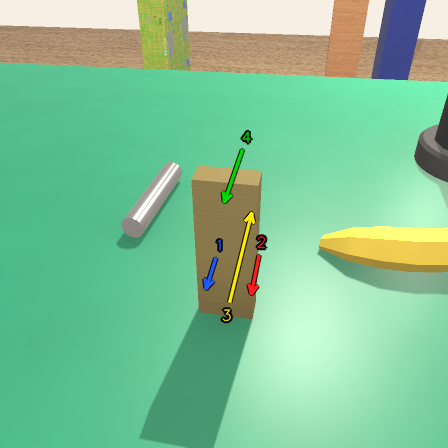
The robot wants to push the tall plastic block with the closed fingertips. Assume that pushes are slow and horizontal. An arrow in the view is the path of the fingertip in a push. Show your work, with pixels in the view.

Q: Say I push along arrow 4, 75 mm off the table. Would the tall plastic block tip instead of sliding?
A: Center of mass: [227, 248]
Path: [242, 150] to [224, 201]
The push is 75 mm up, and the edge of the base is 7 mm past the center of mass.
Tipping takes table friction over about 0.1, and most tables have more.
Answer: Yes.
